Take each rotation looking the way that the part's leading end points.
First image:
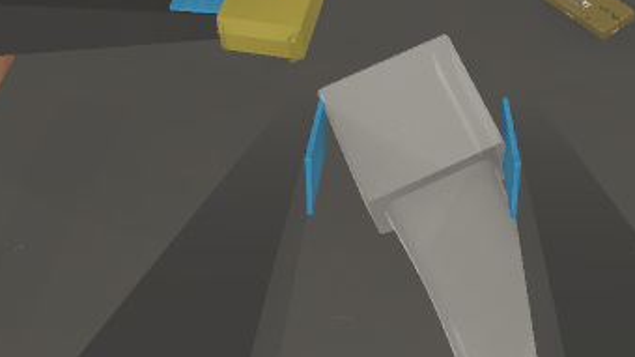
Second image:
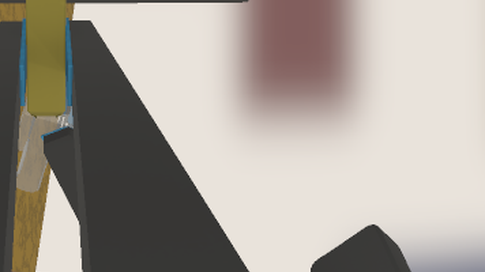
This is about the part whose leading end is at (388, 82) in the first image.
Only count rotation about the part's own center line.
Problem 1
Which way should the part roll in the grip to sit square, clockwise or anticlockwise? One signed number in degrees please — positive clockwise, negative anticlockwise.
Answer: 9
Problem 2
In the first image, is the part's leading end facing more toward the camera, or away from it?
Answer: away
